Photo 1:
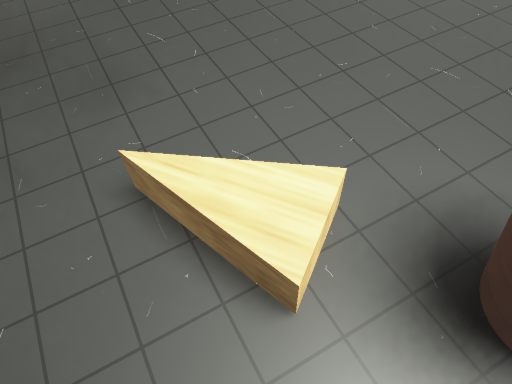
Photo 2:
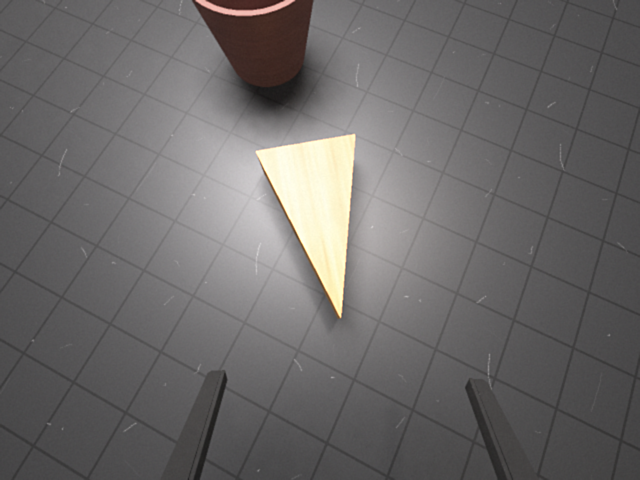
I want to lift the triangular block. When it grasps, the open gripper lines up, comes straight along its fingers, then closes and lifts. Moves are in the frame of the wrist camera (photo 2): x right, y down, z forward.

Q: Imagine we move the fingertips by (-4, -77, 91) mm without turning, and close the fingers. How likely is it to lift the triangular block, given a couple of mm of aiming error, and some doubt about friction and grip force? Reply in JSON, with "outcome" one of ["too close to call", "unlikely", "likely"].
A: {"outcome": "likely"}
